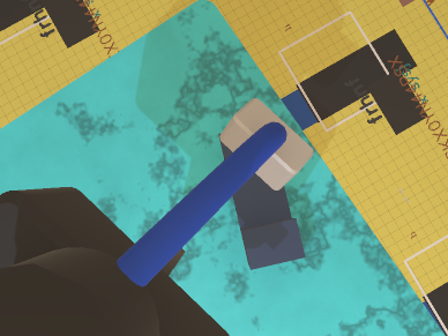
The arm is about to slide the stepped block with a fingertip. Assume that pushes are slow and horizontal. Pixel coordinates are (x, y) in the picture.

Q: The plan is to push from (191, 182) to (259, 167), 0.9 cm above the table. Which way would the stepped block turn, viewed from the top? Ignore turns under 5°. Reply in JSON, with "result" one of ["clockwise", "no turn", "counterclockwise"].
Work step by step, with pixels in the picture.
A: In the picture, it goes mostly right.
The center of mass is at (262, 209).
The push's line passes above the center of mass.
Pushing right, above the center of mass, turns it clockwise.
Answer: {"result": "clockwise"}
